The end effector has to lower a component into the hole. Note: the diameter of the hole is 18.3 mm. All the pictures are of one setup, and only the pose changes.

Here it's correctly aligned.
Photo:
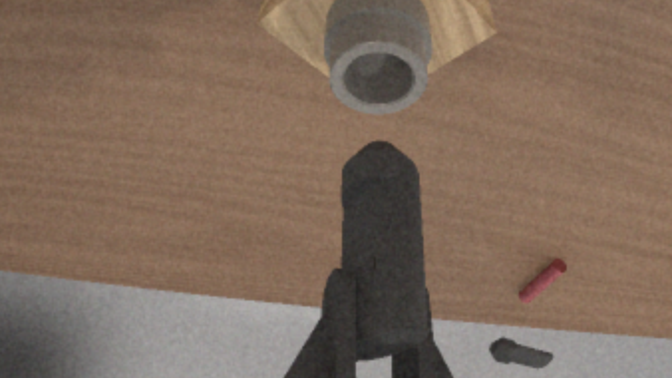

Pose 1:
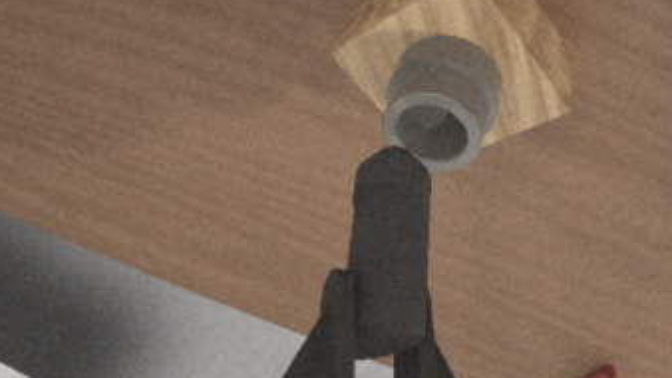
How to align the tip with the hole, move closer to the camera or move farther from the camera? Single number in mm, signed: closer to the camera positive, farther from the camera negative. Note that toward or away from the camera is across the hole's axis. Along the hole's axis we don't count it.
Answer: -0.4
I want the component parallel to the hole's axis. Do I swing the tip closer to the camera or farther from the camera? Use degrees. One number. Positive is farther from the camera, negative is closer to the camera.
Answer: 1
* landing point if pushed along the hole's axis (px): [407, 125]
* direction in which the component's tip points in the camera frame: [0.08, -0.83, 0.55]

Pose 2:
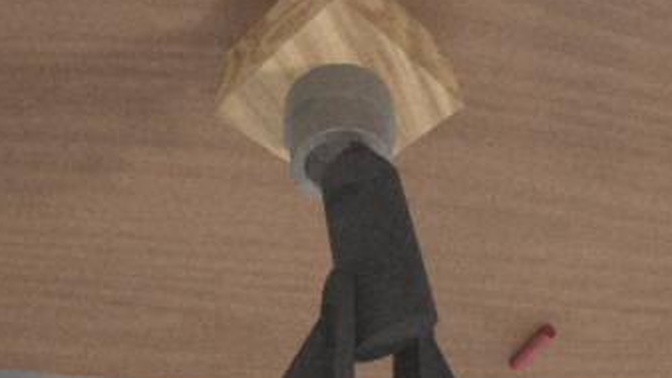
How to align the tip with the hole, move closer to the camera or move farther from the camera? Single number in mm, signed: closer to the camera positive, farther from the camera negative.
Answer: -6.0
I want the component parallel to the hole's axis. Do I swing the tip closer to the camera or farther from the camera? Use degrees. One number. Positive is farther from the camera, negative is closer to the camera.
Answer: 2
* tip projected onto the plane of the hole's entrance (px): [352, 149]
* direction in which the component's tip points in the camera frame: [-0.17, -0.81, 0.57]

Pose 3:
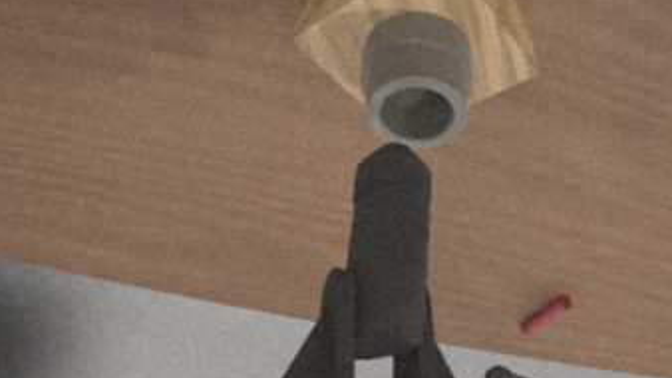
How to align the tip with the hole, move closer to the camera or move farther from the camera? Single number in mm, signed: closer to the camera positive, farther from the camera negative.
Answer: -0.5
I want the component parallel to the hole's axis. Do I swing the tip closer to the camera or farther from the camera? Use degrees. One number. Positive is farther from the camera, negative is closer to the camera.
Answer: 0
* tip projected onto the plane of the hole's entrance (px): [397, 113]
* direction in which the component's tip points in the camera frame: [0.09, -0.85, 0.52]

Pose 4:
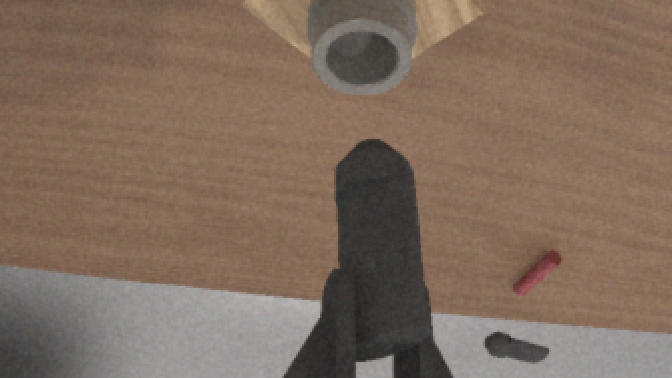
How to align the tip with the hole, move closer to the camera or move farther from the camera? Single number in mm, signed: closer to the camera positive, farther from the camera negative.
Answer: 4.9
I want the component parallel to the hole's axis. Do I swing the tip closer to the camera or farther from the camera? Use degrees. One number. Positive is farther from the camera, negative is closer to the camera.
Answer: 1
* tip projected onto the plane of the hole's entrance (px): [371, 74]
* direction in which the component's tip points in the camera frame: [-0.05, -0.86, 0.50]

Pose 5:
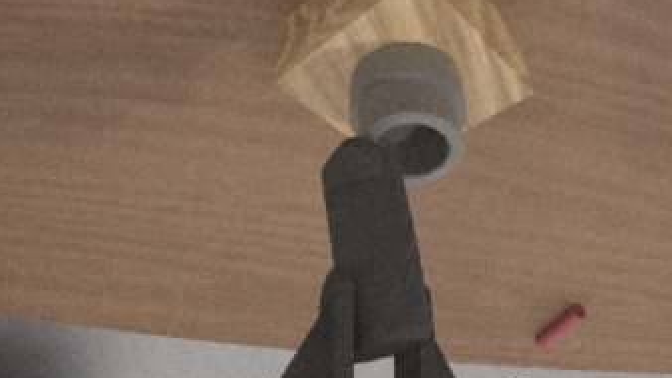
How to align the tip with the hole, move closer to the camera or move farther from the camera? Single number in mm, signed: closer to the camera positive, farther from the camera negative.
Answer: -4.2
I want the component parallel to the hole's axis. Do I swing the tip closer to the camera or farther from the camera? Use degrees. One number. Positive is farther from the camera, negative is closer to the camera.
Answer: 4
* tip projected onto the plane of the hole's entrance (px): [355, 142]
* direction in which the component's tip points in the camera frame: [-0.15, -0.87, 0.47]
